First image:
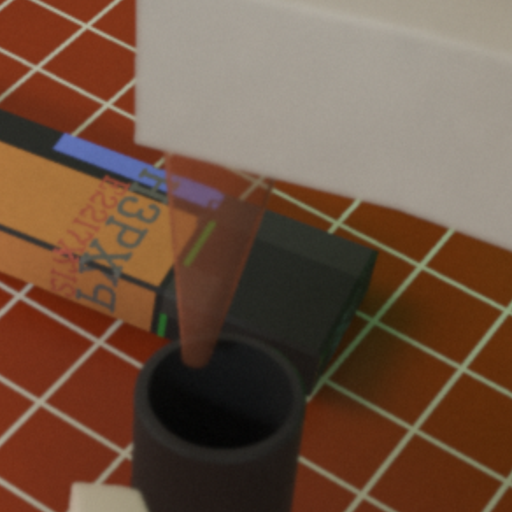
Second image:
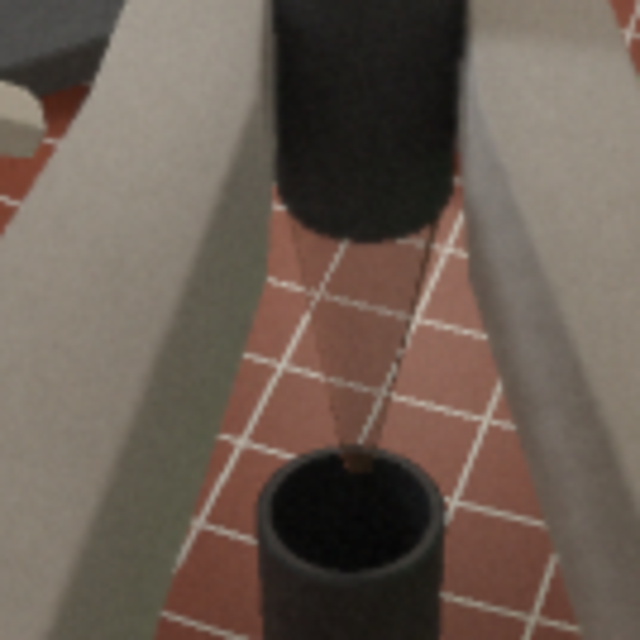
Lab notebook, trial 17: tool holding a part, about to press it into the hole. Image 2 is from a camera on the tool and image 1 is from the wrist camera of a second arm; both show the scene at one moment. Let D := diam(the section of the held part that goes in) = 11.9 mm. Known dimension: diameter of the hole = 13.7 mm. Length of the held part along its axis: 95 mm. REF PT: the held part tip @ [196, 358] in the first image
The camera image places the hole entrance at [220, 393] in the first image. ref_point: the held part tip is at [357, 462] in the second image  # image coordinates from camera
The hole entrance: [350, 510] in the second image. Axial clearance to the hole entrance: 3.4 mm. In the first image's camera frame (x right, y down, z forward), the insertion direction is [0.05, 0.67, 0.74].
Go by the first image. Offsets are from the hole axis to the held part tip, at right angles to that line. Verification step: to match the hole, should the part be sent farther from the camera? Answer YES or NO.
NO
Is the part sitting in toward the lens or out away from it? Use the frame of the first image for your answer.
out
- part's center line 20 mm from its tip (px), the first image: [216, 200]
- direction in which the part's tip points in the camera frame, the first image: [0.00, 0.68, 0.74]
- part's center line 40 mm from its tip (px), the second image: [366, 117]
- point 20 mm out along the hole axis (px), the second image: [348, 354]
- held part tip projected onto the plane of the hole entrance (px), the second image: [357, 487]
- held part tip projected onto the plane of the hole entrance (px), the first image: [194, 382]
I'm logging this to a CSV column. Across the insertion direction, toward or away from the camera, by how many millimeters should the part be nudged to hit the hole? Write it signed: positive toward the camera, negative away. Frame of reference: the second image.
2.6
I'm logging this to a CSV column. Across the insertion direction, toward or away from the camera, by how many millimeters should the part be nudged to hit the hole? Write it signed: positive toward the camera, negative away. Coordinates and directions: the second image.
2.6
